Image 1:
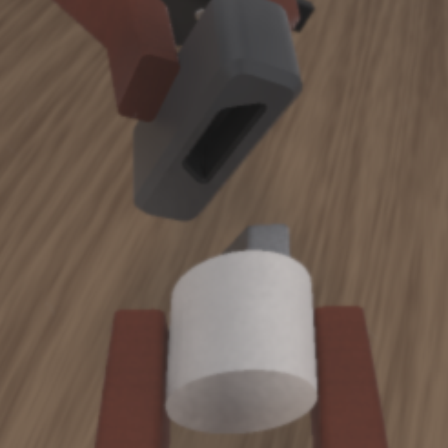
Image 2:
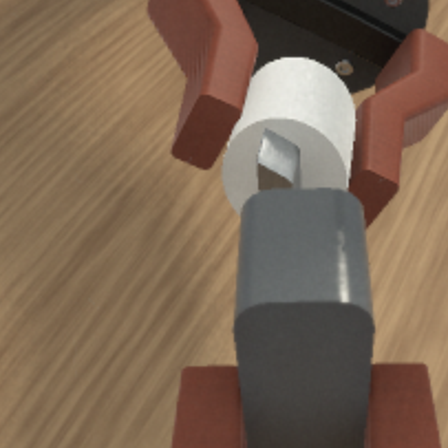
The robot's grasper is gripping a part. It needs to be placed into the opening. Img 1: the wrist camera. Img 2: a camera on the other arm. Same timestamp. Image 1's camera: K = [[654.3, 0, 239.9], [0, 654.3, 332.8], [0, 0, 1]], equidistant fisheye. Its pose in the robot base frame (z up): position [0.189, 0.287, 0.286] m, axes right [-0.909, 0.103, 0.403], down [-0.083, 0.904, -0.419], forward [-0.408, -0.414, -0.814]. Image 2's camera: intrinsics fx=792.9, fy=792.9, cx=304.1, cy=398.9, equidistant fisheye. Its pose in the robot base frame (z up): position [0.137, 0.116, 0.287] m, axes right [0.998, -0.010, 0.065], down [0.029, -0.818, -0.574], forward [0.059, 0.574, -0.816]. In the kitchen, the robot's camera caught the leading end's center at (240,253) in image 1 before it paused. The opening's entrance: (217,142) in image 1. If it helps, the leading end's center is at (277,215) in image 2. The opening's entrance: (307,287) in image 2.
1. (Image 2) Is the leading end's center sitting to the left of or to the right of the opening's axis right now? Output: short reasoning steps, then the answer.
Leading end at (277,215), opening at (307,287)
Gap along the axis ≈ 22.3 mm
Pushed straight in, it lands at (276,306)
Its miss has a component of 31.2 px to the left
Scale that way ≈ 6.37 px/mm
Offset = 31.2 / 6.37 = 4.9 mm
=> left

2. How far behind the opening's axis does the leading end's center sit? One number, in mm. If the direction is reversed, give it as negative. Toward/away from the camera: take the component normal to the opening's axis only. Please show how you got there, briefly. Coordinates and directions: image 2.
Image 2: leading end at (277,215), opening at (307,287)
Image 1: leading end at (240,253), opening at (217,142)
Let g be the gap along the axis, d the offset away from image 2's camera, and s the offset to the right in image 2
s ≈ -4.9 mm
In image 2 it looks 12.9 mm out along the axis: 0.72 g - 0.7 d - 0.02 s = 12.9
In image 1 it looks 21.0 mm out along the axis: 0.76 g + 0.56 d - 0.31 s = 21.0
Solving: g = 22.2 mm, d = 4.6 mm
=> 4.6

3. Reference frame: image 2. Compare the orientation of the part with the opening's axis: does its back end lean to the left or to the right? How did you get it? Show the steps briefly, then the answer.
Leading end at (277,215)
30 mm back along its center line: (297,120)
If it were straight, that would be at (279,122)
The difference has a component of 18.2 px to the right
At about 4.87 px/mm, that's 18.2 / 4.87 = 3.7 mm
Its back end leans asin(3.7 / 30) = 7° that way, so its leading end points to the left
=> right
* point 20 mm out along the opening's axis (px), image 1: (226,226)
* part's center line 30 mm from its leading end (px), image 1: (239,401)
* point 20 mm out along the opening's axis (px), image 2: (305,204)
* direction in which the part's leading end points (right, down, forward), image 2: [-0.11, 0.82, -0.57]
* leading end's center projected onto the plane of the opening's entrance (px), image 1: (230,161)

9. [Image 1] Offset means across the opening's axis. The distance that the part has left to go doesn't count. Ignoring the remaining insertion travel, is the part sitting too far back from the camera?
Yes.
